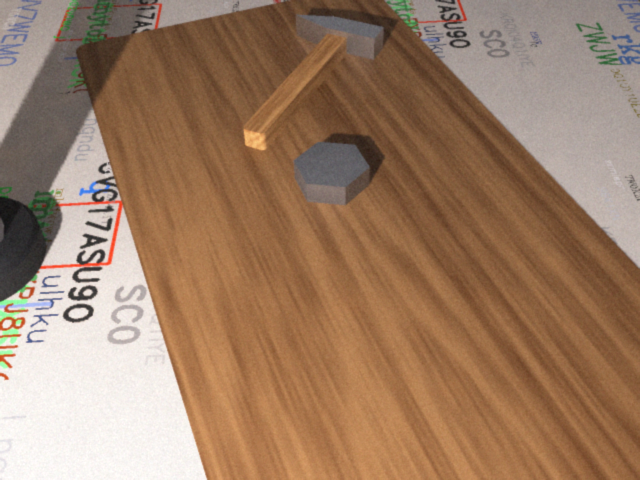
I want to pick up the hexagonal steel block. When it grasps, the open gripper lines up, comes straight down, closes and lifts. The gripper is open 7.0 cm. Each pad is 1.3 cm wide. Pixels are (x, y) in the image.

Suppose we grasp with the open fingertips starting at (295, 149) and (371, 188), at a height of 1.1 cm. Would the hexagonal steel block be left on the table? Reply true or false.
false
